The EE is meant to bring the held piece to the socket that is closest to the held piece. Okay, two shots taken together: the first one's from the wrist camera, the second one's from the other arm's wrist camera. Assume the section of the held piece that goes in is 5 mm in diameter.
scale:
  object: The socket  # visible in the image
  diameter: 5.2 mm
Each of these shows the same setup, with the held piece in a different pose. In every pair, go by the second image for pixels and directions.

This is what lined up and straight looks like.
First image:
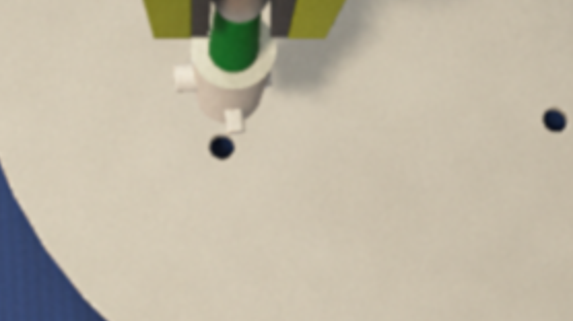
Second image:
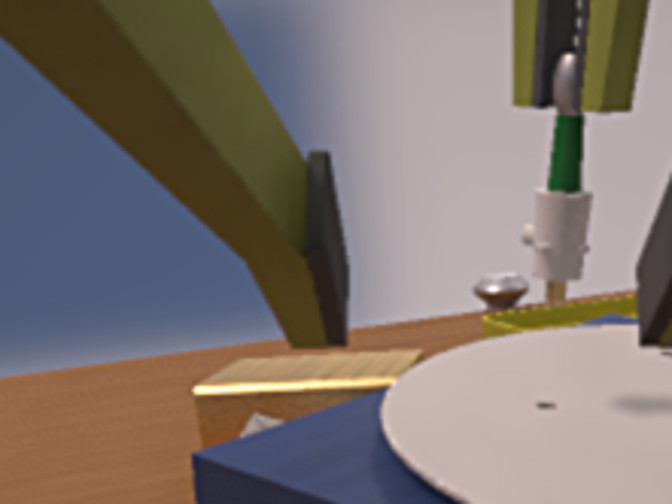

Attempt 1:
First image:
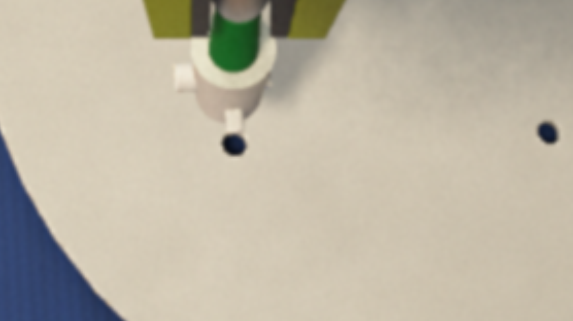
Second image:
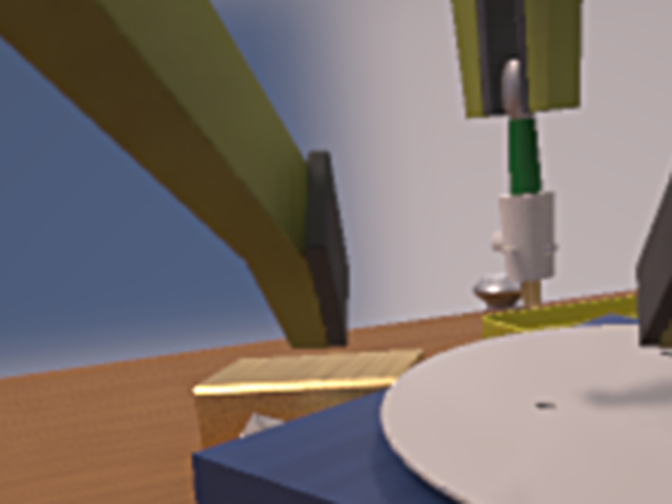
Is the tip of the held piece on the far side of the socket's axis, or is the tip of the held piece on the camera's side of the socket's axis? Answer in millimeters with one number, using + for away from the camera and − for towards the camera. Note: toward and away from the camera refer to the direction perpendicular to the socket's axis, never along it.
2.6
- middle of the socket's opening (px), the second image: [546, 405]
